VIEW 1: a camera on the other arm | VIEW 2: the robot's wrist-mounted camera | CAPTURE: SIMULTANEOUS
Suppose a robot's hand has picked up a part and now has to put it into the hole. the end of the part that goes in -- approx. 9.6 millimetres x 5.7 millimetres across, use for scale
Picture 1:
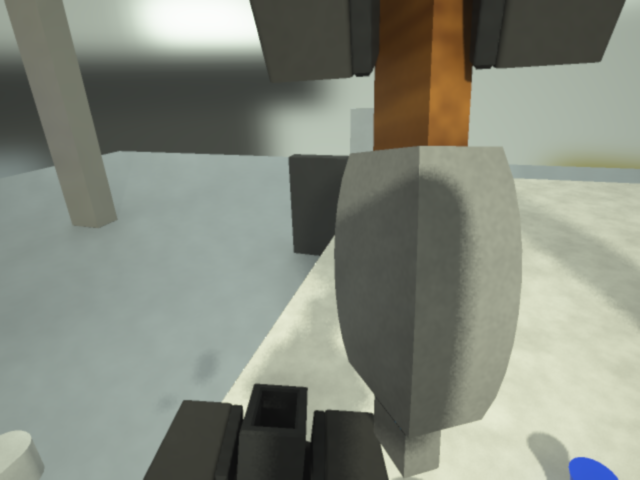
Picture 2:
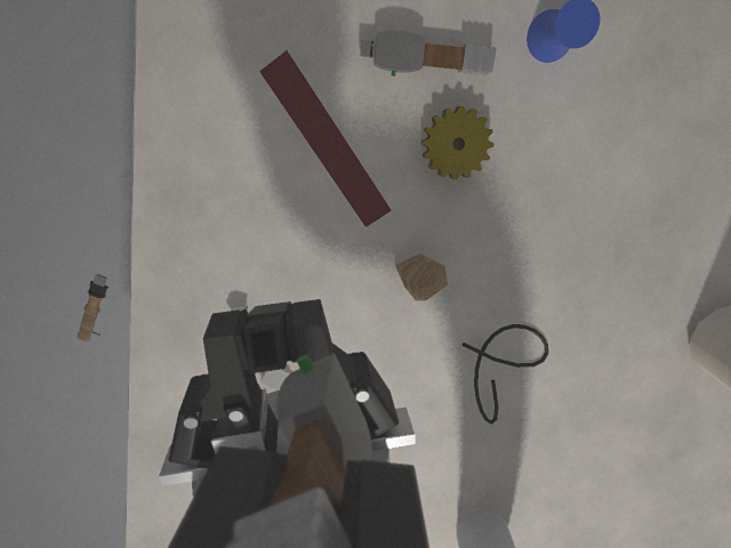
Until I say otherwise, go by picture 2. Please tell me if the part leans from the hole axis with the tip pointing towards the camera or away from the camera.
towards
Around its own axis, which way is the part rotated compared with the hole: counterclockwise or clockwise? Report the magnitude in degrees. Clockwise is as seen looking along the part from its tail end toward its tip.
17.0° counterclockwise
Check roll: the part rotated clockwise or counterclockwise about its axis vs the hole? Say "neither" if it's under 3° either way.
counterclockwise
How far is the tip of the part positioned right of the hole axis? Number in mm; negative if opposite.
23
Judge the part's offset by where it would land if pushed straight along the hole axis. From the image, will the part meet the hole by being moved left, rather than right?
Yes
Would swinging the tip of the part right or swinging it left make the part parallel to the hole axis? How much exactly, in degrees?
4.8° left
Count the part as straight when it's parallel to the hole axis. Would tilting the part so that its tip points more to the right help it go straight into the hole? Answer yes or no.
no
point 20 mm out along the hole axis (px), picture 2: [253, 367]
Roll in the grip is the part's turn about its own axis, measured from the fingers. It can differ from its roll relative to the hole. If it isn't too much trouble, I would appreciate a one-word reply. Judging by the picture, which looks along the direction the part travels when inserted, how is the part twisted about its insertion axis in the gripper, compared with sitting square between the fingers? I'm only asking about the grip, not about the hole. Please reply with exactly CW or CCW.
CCW
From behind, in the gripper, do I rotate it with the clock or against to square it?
with
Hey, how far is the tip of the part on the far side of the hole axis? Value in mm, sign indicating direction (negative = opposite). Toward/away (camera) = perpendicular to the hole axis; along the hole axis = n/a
5
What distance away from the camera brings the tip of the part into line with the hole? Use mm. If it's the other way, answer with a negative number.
-5
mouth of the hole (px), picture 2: [264, 348]
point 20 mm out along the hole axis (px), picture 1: [284, 302]
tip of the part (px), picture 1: [404, 451]
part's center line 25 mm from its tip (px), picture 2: [327, 411]
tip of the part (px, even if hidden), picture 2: [334, 377]
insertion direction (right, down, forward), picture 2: [-0.10, -0.08, 0.99]
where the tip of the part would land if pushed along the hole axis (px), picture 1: [402, 461]
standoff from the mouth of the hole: 2 mm
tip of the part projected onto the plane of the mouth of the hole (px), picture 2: [334, 375]
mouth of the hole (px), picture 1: [277, 406]
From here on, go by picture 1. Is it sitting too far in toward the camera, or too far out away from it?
Too far in toward the camera
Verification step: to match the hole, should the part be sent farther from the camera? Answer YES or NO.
YES
